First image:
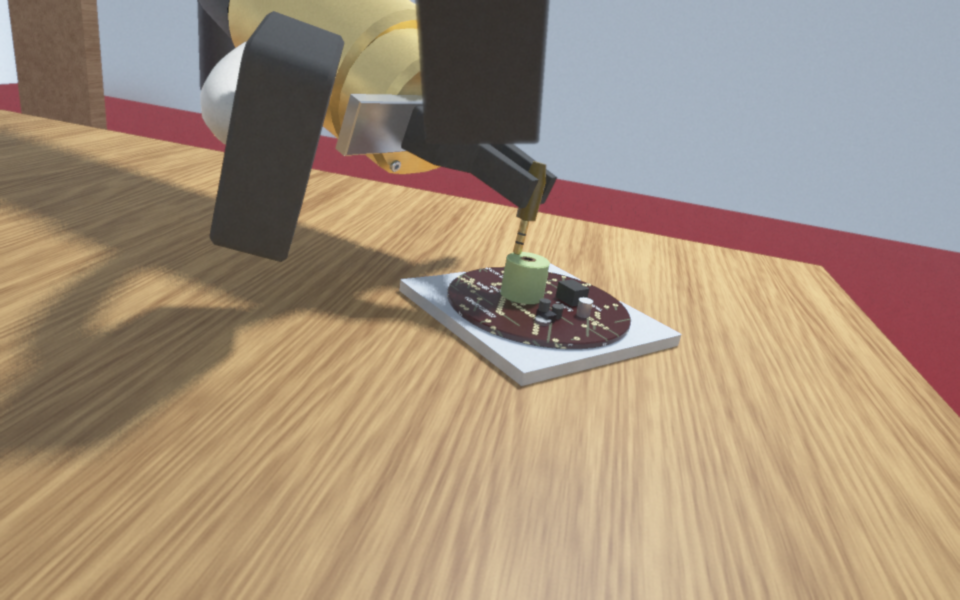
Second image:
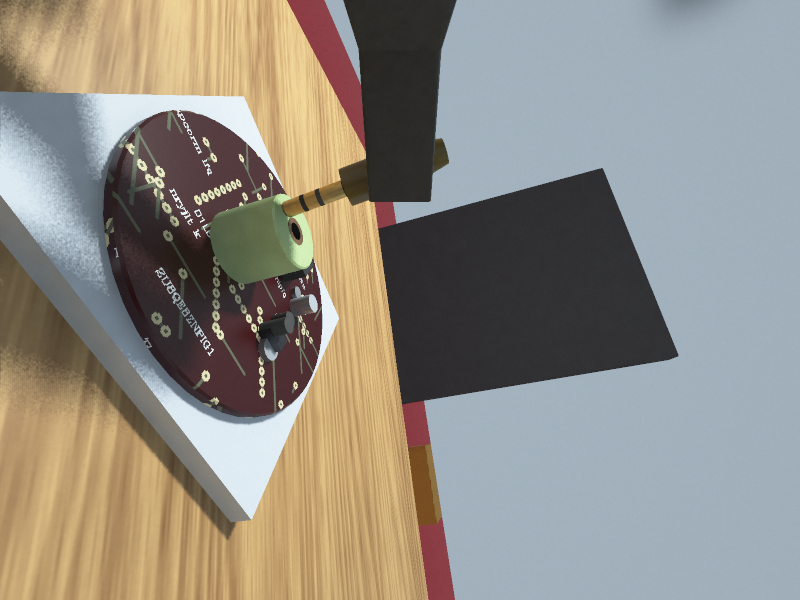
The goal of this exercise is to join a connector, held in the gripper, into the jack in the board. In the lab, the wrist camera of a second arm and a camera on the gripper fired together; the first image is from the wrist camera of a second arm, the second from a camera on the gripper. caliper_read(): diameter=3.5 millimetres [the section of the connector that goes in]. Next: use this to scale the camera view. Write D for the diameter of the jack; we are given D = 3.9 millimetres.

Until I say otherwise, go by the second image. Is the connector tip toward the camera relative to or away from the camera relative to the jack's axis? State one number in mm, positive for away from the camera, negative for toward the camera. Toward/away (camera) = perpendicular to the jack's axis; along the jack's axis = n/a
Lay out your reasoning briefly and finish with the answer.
The second image: tip at [284, 210], jack at [295, 231]
The first image: tip at [516, 254], jack at [528, 259]
Let g be the gap along the axis, d the offset away from the second image's camera, and s the offset downward in the second image
s ≈ -4.8 mm
In the second image it looks -0.8 mm out along the axis: 0.91 g + 0.41 d + 0.01 s = -0.8
In the first image it looks -4.8 mm across the axis (right is positive): 0.84 d + 0.54 s = -4.8
Solving: g = 0.4 mm, d = -2.6 mm
Answer: -2.6

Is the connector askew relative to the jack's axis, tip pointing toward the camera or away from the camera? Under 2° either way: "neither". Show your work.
If it were straight, the connector would be seen about 65° from end-on
It's seen about 73° from end-on
Its back end leans 73 - 65 = 8° away from the camera, so its tip points toward the camera
Answer: Toward

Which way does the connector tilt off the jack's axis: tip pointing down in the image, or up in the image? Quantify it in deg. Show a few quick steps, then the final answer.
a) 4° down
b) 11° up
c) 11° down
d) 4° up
Tip at [284, 210]
30 mm back along its center line: [419, 160]
If it were straight, that would be at [422, 169]
The difference has a component of 10.3 px up in the image
At about 5.3 px/mm, that's 10.3 / 5.3 = 1.9 mm
Its back end leans asin(1.9 / 30) = 4° that way, so its tip points down in the image
Answer: a
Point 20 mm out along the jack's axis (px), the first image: [537, 208]
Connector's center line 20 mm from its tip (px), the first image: [529, 203]
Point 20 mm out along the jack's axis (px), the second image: [381, 207]
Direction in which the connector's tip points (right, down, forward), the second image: [-0.94, 0.32, 0.10]
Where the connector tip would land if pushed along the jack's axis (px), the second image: [283, 210]
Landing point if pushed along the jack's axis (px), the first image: [516, 254]
